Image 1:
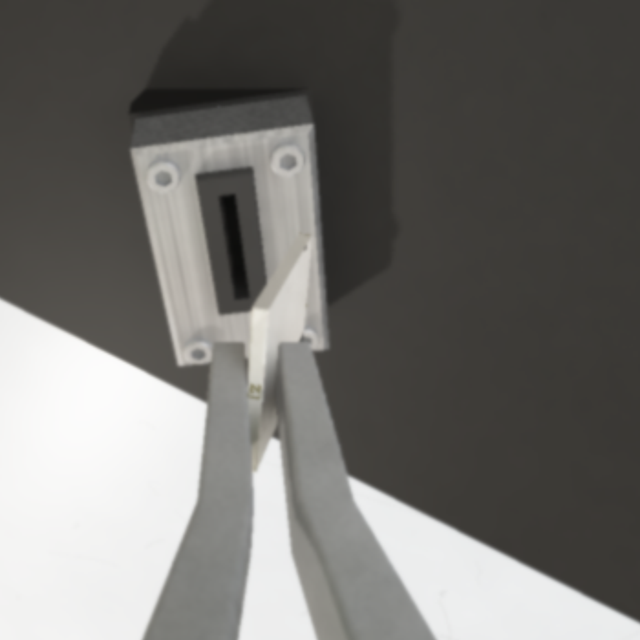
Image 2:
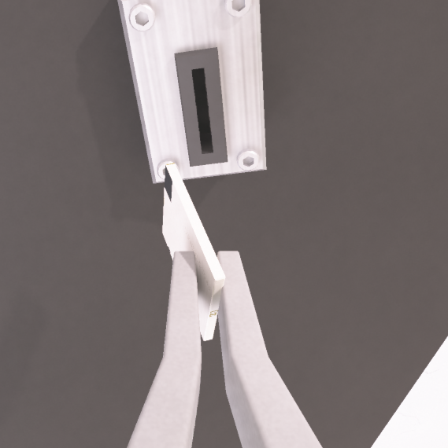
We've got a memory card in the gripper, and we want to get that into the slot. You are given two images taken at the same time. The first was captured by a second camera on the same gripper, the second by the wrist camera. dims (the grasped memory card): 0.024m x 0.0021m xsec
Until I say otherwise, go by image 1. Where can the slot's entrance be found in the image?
(234, 249)
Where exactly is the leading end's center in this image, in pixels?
(300, 302)
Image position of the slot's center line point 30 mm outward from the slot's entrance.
(240, 344)
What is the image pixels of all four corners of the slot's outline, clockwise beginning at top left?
(218, 195), (235, 193), (250, 298), (234, 300)
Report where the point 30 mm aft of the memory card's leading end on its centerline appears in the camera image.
(257, 387)
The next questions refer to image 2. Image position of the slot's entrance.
(203, 113)
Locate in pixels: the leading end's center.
(167, 199)
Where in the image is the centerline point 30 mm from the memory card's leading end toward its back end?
(210, 304)
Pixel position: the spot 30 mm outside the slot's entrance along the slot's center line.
(209, 169)
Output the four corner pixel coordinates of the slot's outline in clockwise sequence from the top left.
(191, 69), (204, 67), (213, 152), (201, 154)
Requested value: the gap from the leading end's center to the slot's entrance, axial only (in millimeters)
29.5 mm
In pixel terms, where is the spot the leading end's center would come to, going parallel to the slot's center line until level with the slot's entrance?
(167, 141)
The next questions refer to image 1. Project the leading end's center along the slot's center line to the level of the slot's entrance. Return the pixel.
(285, 212)
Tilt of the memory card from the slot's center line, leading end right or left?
Right
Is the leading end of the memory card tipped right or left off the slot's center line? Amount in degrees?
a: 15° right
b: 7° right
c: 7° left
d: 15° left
a
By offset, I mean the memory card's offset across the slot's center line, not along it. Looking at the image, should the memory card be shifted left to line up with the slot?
Yes
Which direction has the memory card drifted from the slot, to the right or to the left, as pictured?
It has drifted to the right.
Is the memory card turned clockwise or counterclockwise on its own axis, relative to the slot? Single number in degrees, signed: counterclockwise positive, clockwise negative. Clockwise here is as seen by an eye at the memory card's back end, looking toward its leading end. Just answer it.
-8
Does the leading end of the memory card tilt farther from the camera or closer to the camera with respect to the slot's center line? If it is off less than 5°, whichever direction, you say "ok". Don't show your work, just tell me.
Farther
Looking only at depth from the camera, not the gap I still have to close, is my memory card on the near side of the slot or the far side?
It's on the near side.
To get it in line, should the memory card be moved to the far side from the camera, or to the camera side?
To the far side from the camera, 7.3 mm.
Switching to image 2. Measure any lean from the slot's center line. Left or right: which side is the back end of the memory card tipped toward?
Right
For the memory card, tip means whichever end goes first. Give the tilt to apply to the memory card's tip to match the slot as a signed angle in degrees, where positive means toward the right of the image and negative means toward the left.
+16°
